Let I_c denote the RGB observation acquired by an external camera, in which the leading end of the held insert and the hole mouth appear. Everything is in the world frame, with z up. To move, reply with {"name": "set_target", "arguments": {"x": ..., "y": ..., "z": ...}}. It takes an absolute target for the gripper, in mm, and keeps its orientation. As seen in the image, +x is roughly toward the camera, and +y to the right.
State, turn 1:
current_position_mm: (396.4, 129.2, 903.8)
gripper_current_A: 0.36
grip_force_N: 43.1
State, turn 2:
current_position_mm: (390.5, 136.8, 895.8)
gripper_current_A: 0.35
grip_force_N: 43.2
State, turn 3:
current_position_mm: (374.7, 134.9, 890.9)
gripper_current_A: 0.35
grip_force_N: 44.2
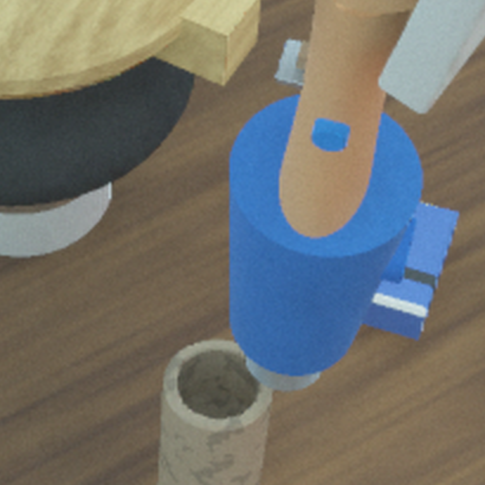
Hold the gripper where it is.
{"name": "set_target", "arguments": {"x": 374.7, "y": 134.9, "z": 890.9}}

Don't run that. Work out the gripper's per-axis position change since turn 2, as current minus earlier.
(-15.8, -1.9, -4.9)

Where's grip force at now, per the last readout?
44.2 N
